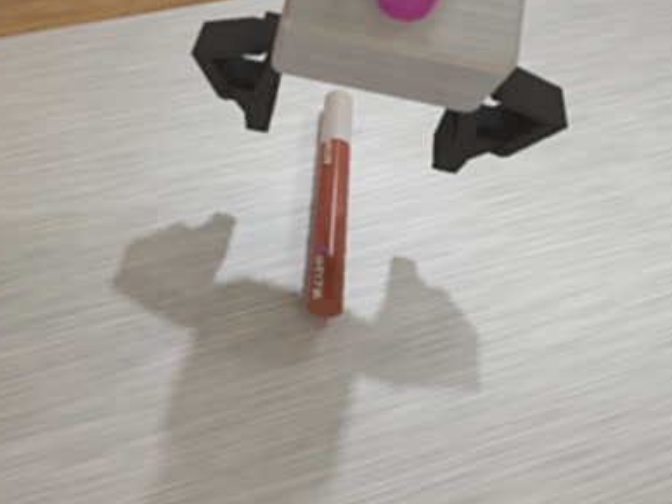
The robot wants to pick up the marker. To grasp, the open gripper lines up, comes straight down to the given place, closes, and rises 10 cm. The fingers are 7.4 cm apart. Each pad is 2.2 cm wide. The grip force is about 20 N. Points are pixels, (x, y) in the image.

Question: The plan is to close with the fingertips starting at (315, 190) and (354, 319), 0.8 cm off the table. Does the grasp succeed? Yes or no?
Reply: No
